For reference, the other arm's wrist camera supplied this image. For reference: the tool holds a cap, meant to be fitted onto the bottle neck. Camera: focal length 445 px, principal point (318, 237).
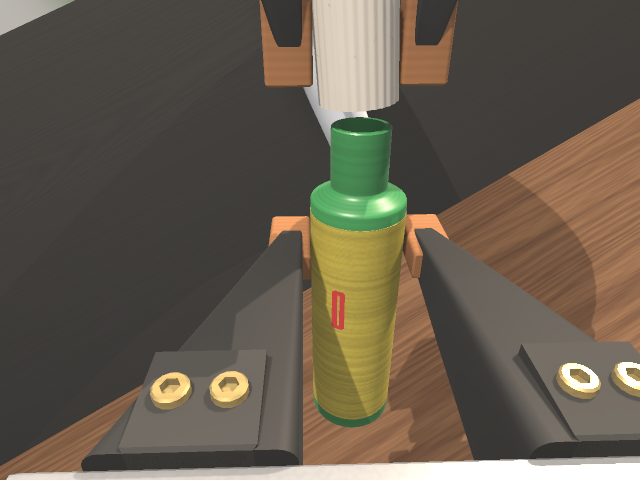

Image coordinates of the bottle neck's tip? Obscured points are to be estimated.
(361, 125)
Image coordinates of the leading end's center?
(358, 101)
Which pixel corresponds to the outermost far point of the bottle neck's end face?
(361, 116)
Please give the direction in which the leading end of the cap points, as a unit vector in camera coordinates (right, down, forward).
[0.08, 0.86, 0.51]
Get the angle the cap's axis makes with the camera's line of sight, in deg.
76°
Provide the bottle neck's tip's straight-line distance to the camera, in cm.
11.0 cm
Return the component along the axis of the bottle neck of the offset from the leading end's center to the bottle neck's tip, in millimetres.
5.2 mm
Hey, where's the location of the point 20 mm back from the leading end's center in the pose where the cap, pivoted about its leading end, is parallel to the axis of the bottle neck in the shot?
(362, 5)
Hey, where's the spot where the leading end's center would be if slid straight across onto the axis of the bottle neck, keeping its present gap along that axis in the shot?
(362, 102)
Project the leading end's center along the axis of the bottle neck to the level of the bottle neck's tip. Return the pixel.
(357, 122)
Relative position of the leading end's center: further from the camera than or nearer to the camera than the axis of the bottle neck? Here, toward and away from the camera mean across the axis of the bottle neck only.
further
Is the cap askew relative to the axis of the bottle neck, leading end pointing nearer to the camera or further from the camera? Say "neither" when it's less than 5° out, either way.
neither
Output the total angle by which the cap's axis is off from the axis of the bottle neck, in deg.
4°
